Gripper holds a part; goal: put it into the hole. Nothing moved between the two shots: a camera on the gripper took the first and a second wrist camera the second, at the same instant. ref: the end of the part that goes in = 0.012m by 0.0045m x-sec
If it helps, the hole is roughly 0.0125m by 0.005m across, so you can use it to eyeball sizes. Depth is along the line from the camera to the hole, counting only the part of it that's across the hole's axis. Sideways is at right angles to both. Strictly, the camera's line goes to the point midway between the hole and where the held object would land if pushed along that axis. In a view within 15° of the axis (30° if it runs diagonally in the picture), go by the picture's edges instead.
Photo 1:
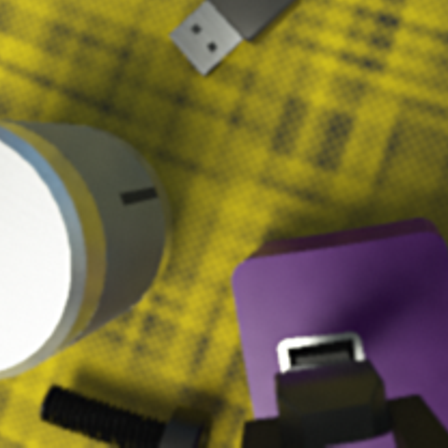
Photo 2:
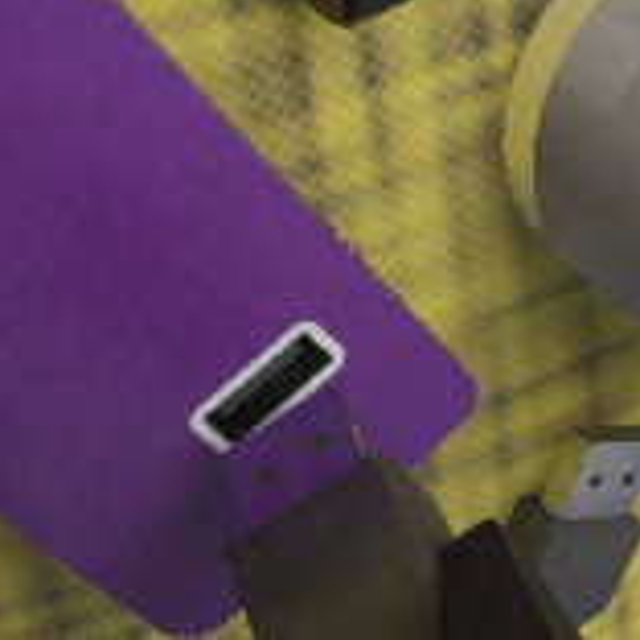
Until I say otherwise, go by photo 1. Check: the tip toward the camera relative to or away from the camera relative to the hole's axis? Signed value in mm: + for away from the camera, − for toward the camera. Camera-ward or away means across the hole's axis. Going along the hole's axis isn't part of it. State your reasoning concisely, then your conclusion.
Photo 1: tip at (320, 374), hole at (321, 355)
Photo 2: tip at (288, 428), hole at (268, 389)
Let g be the gap along the axis, d the offset away from photo 1's camera, and s the offset to the right in photo 1
s ≈ 0.9 mm
In photo 1 it looks 3.5 mm out along the axis: 0.28 g + 0.96 d - 0.01 s = 3.5
In photo 2 it looks 3.9 mm out along the axis: 0.65 g - 0.74 d - 0.18 s = 3.9
Solving: g = 7.8 mm, d = 1.4 mm
Final answer: 1.4

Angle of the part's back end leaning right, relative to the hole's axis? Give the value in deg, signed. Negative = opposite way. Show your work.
Tip at (320, 374)
30 mm back along its center line: (336, 423)
If it were straight, that would be at (302, 433)
The difference has a component of 29.1 px right
At about 7.21 px/mm, that's 29.1 / 7.21 = 4.0 mm
Its back end leans asin(4.0 / 30) = 8° that way, so its tip points left
Final answer: 8

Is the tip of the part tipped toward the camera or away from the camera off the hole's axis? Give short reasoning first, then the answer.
Tip at (320, 374)
30 mm back along its center line: (336, 423)
If it were straight, that would be at (302, 433)
The difference has a component of 17.7 px toward the camera
At about 6.3 px/mm, that's 17.7 / 6.3 = 2.8 mm
Its back end leans asin(2.8 / 30) = 5° that way, so its tip points away from the camera
Final answer: Away

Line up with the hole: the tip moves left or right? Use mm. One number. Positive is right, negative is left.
-0.9

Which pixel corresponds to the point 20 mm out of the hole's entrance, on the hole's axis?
(311, 387)

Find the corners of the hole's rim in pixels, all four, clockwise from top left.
(285, 346), (353, 338), (357, 362), (289, 371)

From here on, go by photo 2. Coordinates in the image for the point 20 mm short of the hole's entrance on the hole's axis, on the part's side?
(359, 515)

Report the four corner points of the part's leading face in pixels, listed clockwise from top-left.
(218, 452), (331, 377), (358, 403), (246, 476)

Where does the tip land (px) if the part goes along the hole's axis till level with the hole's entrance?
(256, 382)

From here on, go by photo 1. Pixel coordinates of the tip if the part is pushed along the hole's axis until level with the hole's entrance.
(323, 362)

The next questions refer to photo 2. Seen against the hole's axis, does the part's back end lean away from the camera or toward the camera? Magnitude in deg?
3 degrees away

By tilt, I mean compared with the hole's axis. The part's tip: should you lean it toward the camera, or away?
away

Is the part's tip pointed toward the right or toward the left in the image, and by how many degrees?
Toward the right, 9°

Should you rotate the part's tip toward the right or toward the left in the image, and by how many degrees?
Toward the left, 9°
